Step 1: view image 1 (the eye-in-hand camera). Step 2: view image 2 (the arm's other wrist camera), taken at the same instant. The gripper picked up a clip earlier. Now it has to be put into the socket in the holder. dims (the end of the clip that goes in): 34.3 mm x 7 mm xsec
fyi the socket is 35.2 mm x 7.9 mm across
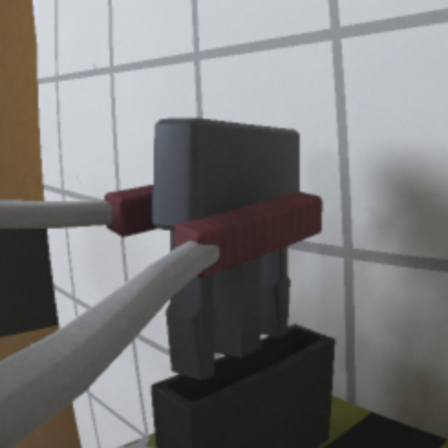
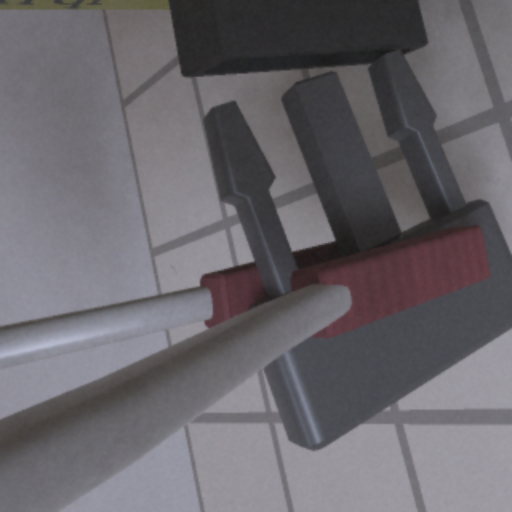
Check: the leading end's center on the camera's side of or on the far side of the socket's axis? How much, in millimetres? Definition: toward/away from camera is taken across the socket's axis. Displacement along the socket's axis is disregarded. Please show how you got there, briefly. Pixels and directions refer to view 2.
View 2: leading end at (307, 82), socket at (317, 60)
View 1: leading end at (235, 351), socket at (250, 361)
Let g be the gap along the axis, d the offset away from view 2's camera, and s the offset to the right in view 2
s ≈ -2.1 mm
In view 2 it looks 2.9 mm out along the axis: 0.98 g + 0.18 d = 2.9
In view 1 it looks -2.8 mm across the axis (right is positive): 0.99 d + 0.14 s = -2.8
Solving: g = 3.4 mm, d = -2.5 mm
Final answer: Camera's side, 2.5 mm
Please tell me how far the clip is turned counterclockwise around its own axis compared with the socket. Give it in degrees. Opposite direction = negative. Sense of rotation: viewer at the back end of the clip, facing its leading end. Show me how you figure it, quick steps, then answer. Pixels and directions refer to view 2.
Across its leading end, its midline runs from (206, 114) to (392, 56)
Matched to the socket, that would run from (217, 104) to (379, 65)
So it's rolled about 16° counterclockwise
Final answer: 16
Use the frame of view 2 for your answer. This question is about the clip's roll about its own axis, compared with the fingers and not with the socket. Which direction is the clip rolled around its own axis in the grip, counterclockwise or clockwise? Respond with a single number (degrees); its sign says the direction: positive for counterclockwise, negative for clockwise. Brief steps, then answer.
Across its leading end, its midline runs from (206, 114) to (392, 56)
Square in the fingers, that would run from (216, 105) to (379, 64)
So it's rolled about 15° counterclockwise
Final answer: 15
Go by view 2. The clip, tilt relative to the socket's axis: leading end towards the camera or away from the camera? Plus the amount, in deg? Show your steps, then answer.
If it were straight, the clip would be seen about 81° from end-on
It's seen about 80° from end-on
Its back end leans 81 - 80 = 1° towards the camera, so its leading end points away from the camera
Final answer: Away, 1 degree
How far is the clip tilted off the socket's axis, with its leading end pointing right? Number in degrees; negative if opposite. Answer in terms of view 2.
-10
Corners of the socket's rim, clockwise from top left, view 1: (164, 384), (295, 327), (323, 338), (191, 403)
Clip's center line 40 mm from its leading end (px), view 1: (236, 145)
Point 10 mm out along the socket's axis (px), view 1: (250, 317)
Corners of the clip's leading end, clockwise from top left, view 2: (212, 107), (402, 48), (383, 63), (202, 120)
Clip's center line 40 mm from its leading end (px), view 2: (412, 347)
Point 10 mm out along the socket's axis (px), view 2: (330, 124)
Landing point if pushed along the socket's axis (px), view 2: (302, 60)
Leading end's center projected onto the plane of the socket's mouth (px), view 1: (235, 366)
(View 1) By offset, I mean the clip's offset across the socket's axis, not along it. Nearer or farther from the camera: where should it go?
farther
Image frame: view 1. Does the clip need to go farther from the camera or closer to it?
Farther from the camera, by 1.7 mm.
